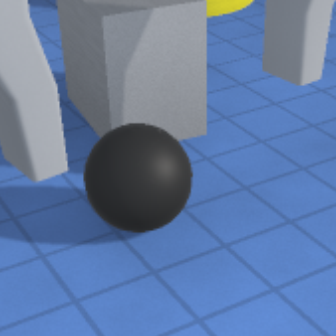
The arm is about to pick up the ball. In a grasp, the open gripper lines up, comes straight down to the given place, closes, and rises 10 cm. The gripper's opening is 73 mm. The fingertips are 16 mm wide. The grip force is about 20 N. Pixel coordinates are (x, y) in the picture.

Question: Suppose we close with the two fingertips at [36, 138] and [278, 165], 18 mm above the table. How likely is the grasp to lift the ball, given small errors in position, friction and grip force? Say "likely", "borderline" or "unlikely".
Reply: borderline
